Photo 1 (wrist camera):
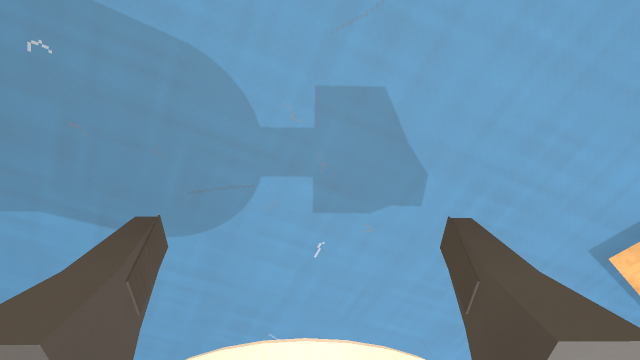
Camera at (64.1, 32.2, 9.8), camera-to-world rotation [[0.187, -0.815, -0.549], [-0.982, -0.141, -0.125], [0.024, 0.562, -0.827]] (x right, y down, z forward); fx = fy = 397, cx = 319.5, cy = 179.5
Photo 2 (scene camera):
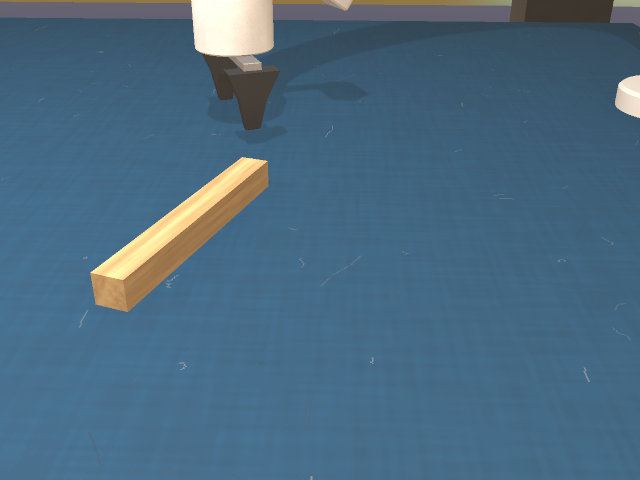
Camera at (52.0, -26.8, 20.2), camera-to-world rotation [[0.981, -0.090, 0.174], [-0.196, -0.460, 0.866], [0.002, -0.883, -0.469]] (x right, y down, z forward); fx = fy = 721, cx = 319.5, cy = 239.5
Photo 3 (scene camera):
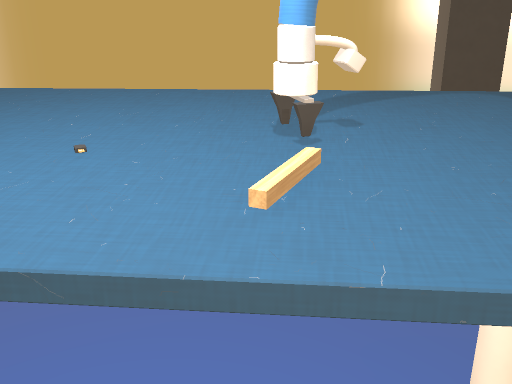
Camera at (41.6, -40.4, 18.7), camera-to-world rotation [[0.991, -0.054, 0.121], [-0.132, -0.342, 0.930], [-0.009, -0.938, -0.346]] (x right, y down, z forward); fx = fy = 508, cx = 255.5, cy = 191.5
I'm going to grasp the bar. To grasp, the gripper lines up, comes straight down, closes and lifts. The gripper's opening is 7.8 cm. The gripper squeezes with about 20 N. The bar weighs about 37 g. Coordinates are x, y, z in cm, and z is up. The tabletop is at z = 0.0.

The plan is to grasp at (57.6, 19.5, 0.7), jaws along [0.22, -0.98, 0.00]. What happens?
It slips out as the fingers close.
